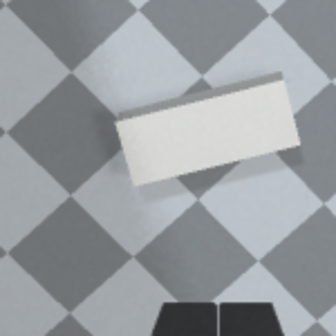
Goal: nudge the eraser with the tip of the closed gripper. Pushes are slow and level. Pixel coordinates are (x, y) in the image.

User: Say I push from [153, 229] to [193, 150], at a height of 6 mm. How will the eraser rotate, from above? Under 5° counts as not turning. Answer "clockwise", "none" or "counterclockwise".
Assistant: clockwise
